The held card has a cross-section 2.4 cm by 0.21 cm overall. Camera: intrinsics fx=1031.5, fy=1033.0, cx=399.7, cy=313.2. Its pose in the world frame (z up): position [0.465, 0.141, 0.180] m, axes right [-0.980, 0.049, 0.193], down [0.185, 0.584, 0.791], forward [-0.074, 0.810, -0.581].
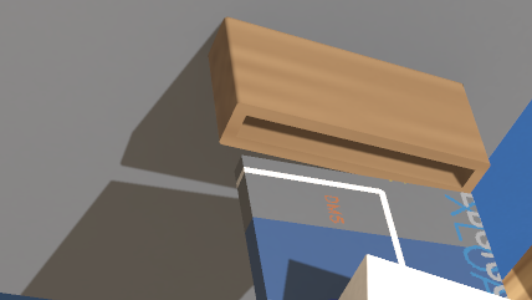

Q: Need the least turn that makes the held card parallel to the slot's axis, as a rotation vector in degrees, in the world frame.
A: [1, 1, 0]

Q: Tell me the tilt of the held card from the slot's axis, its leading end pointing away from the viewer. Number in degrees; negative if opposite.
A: -1

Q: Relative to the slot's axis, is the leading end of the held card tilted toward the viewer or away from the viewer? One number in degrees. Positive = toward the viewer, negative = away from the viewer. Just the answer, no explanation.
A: 1

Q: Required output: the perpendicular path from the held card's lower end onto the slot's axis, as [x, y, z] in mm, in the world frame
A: [-0.9, -0.4, 0.0]

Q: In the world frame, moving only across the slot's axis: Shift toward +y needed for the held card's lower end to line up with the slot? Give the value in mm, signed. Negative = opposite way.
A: -0.4

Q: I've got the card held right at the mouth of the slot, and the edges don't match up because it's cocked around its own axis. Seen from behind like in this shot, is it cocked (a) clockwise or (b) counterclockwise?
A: b

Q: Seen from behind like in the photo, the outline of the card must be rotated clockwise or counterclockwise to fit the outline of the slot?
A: clockwise

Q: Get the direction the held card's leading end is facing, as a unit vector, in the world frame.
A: [0.02, -0.01, -1.00]
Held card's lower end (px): [358, 181]
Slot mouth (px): [361, 154]

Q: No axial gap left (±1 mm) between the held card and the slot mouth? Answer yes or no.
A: No
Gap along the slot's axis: 3.1 mm
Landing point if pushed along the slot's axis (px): [353, 158]
